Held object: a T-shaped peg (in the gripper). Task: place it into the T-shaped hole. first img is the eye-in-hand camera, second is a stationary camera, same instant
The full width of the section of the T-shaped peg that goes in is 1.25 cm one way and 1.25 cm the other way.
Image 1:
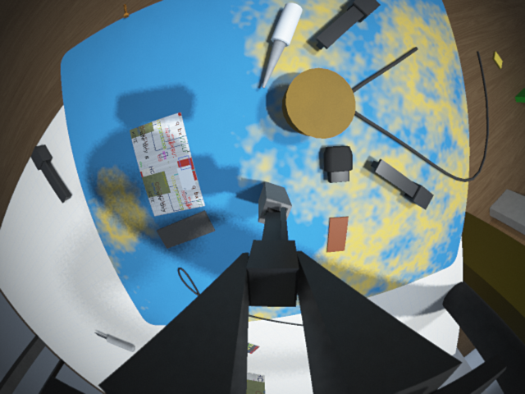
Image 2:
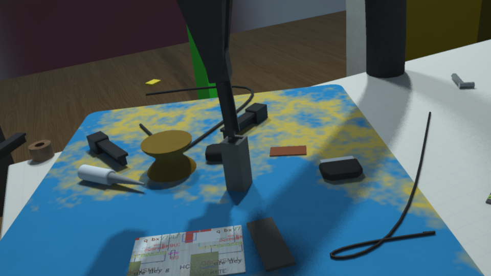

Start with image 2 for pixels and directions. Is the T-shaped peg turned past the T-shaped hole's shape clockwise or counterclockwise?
counterclockwise

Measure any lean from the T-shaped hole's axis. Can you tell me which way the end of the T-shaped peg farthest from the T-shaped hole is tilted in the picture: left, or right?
Left

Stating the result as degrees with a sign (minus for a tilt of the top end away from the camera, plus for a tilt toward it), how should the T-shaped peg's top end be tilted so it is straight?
-4.0°

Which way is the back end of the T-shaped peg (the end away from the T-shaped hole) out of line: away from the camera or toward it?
Toward it
